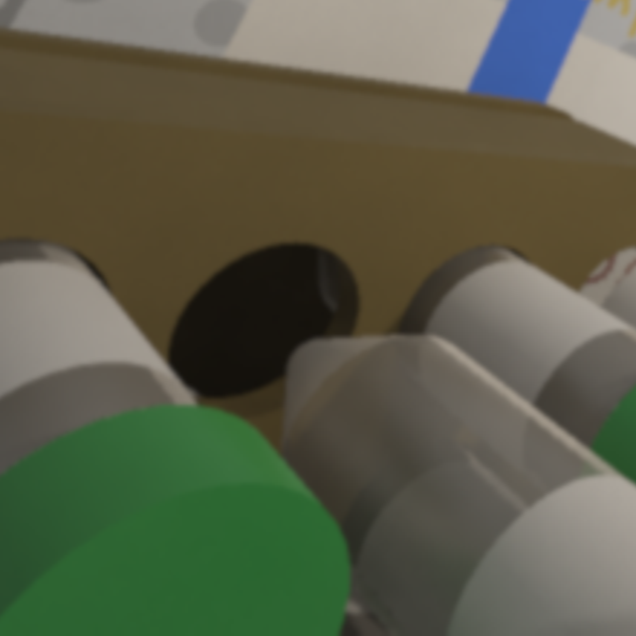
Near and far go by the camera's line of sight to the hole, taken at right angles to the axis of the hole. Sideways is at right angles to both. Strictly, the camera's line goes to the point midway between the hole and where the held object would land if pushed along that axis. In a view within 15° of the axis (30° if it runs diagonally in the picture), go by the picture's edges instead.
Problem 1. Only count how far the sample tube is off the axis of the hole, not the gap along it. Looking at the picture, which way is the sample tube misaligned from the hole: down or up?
Up
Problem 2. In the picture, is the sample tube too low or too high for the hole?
It's too high in the picture.
